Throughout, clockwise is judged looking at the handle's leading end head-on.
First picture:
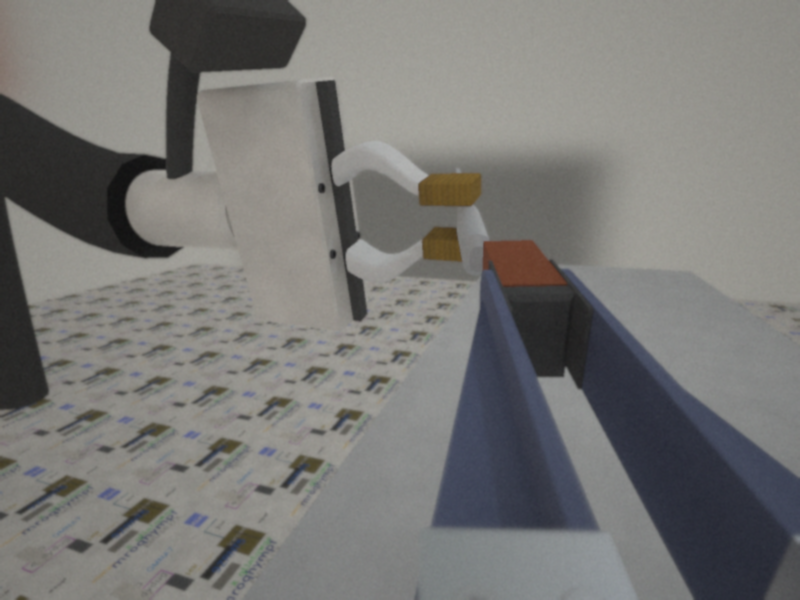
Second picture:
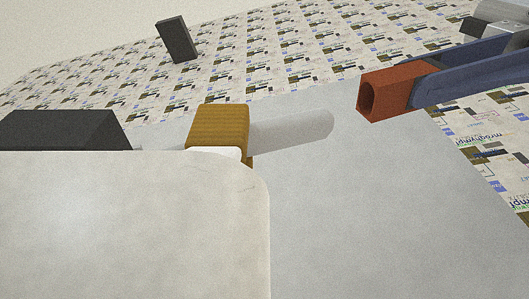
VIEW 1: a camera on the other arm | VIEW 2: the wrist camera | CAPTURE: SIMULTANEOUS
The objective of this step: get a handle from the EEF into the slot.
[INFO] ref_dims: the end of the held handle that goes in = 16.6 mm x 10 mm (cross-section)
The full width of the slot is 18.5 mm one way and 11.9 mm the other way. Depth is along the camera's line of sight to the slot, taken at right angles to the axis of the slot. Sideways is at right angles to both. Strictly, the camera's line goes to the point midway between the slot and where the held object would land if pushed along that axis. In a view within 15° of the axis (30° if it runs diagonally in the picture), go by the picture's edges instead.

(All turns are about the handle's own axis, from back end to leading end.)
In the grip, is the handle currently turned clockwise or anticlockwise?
clockwise
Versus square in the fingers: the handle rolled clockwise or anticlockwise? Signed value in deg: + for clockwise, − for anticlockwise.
+2
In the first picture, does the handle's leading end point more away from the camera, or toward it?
toward
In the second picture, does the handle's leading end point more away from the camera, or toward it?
away
